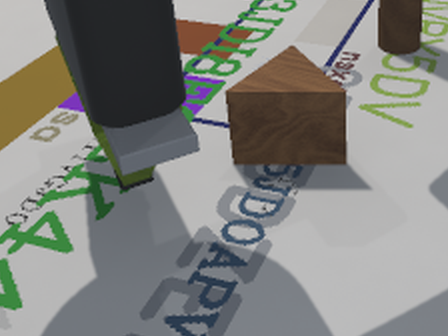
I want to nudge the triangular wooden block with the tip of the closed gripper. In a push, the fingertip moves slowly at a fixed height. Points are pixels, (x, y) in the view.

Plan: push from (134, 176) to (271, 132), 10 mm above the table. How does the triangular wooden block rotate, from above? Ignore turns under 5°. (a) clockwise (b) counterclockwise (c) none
c

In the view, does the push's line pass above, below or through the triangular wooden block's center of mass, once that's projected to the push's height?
Through it

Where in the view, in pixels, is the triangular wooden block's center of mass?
(289, 111)

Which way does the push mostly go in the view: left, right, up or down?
right
